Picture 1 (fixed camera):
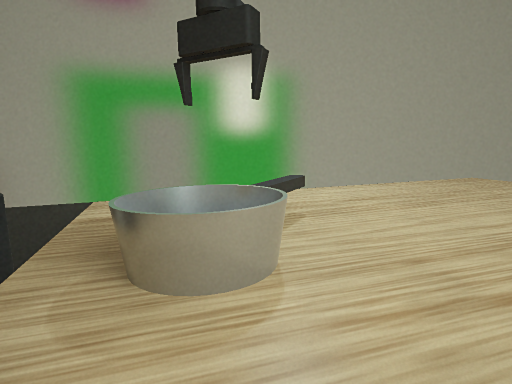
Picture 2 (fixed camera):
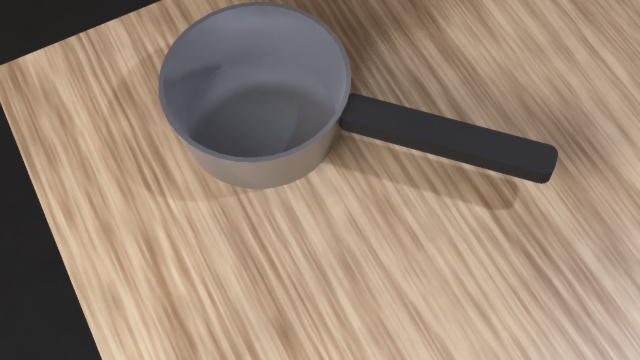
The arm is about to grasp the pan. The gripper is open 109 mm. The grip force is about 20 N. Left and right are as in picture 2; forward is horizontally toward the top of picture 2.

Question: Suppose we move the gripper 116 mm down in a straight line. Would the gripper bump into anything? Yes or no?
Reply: No
